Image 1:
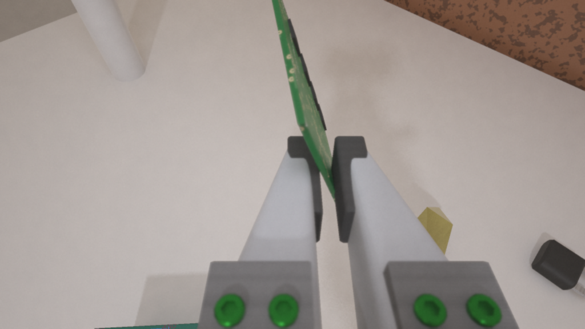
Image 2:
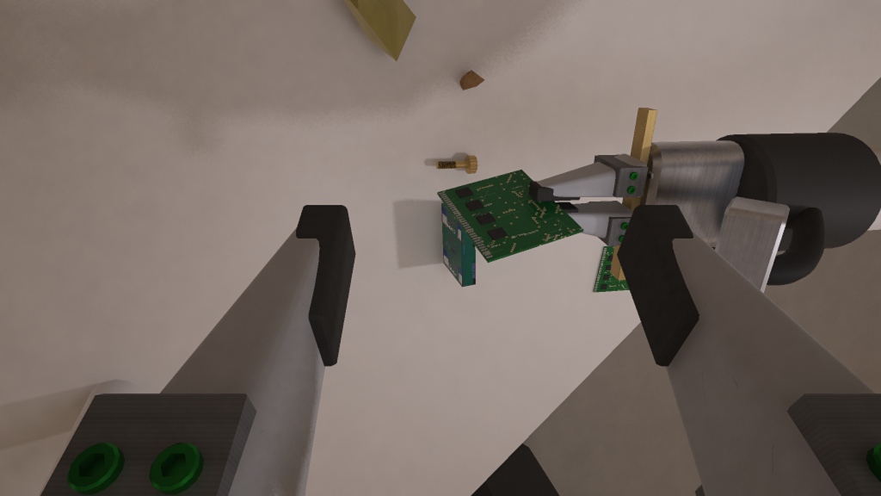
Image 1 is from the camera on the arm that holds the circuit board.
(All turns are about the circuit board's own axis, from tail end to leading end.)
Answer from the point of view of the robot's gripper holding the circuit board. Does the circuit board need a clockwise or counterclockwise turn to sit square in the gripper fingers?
clockwise

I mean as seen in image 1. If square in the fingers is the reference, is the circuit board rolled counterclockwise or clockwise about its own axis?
counterclockwise
